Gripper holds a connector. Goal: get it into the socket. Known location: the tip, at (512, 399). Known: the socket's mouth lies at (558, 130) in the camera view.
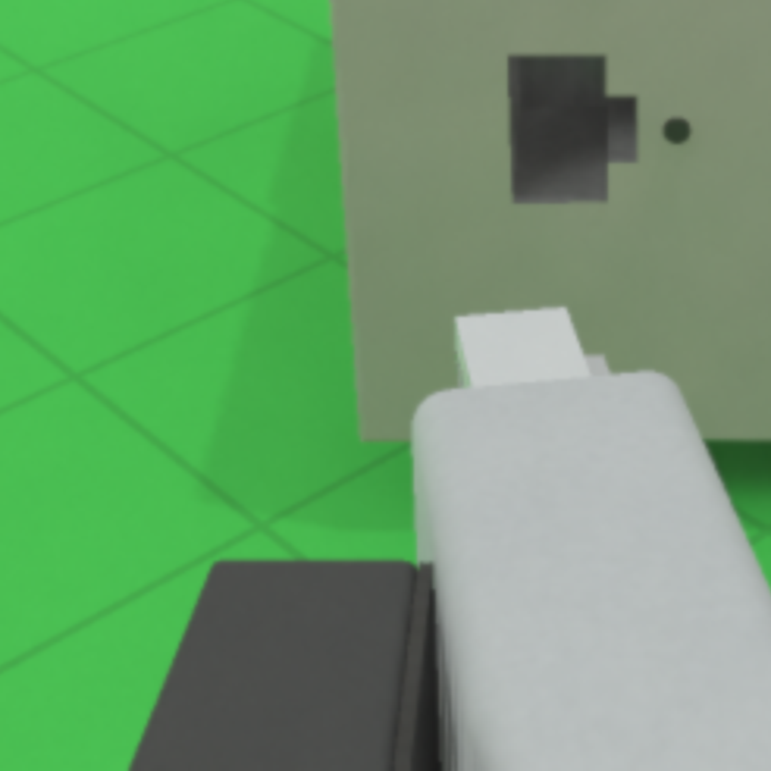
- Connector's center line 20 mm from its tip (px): (564, 579)
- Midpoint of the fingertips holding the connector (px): (613, 697)
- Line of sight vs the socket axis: 28°
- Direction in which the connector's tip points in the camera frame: [-0.16, -0.25, 0.95]

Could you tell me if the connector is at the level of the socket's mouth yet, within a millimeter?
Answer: No
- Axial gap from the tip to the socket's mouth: 28.4 mm
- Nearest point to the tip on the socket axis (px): (547, 357)
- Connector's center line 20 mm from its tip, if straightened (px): (495, 630)
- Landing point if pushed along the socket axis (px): (529, 166)

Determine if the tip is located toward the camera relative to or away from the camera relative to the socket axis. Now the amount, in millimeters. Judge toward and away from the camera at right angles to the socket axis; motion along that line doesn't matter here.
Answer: Away, 3.1 mm

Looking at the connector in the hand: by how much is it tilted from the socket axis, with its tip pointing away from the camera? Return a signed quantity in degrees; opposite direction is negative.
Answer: 9

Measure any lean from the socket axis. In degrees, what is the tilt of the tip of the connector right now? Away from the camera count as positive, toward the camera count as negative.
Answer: +9°

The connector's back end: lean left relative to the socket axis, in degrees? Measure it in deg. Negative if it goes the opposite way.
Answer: -10

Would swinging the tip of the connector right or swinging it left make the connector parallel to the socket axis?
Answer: Right

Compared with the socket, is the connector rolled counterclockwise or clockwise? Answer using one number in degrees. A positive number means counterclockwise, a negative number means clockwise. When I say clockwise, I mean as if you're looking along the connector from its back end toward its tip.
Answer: 0

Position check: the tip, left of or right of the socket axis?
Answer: Left

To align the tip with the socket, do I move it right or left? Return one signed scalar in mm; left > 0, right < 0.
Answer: -1.9
